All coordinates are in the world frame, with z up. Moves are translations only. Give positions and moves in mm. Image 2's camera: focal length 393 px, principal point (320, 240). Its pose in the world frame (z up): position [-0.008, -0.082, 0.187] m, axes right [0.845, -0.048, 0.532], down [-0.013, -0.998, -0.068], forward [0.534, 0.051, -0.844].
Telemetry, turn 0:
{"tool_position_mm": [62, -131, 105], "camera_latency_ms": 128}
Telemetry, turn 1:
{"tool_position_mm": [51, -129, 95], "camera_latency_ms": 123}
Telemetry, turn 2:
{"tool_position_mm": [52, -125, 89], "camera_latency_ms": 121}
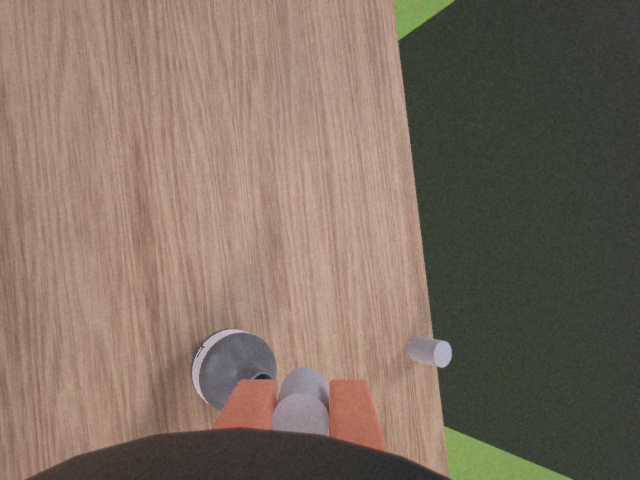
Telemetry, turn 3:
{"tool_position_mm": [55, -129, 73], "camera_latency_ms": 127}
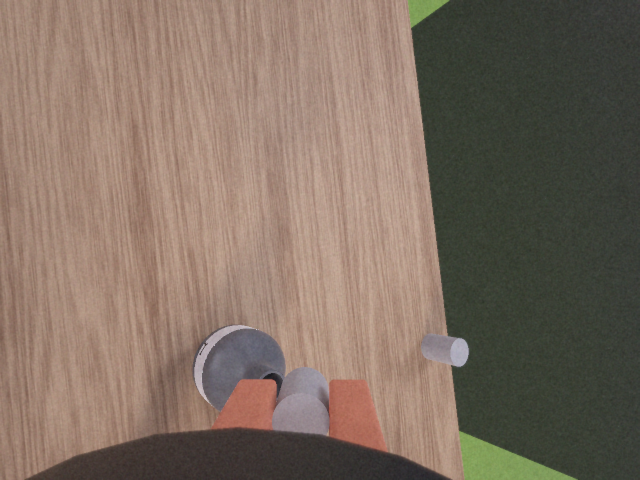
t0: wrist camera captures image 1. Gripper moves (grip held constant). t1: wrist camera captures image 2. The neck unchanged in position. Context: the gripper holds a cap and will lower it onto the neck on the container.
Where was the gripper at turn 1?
[51, -129, 95]
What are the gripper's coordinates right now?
[55, -129, 73]
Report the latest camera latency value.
127 ms
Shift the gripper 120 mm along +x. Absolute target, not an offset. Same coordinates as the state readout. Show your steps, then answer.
Now at [55, -129, 73]
Move by [120, 0, 0]
x: 55 + 120 = 175
y: -129 + 0 = -129
z: 73 + 0 = 73
Answer: [175, -129, 73]
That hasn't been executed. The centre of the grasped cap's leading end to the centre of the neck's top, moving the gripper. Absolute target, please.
[51, -131, 54]
